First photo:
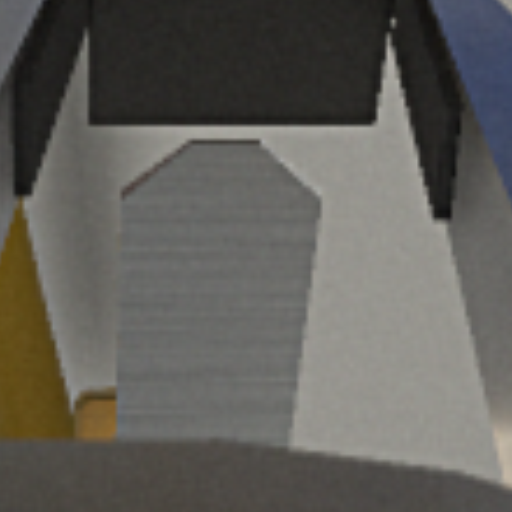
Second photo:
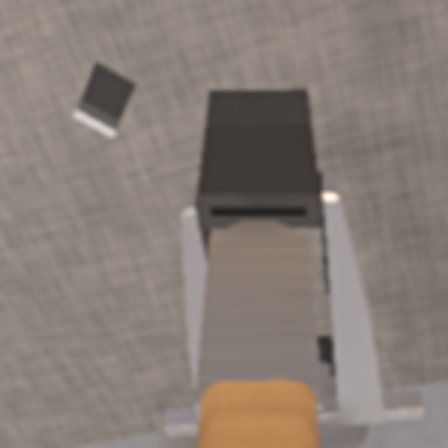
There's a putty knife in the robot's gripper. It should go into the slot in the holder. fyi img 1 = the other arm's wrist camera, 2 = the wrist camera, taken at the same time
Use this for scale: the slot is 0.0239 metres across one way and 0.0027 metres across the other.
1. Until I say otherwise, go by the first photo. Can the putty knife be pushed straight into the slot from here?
Yes. It's lined up and straight, so guide it straight in.
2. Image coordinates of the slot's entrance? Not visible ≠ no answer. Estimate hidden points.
[229, 98]
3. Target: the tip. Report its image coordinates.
[225, 141]
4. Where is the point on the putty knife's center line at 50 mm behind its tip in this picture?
[203, 433]
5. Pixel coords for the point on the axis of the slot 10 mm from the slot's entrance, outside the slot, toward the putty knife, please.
[223, 168]
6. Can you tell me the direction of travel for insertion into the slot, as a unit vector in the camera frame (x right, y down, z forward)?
[0.05, -0.84, -0.54]
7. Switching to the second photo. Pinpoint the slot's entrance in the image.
[258, 211]
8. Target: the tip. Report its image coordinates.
[258, 222]
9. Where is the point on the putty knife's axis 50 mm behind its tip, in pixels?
[258, 342]
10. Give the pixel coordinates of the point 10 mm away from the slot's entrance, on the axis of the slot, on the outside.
[258, 231]
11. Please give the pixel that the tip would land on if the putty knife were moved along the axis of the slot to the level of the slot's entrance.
[258, 210]
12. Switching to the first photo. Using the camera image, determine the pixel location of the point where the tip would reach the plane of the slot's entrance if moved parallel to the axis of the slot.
[229, 96]
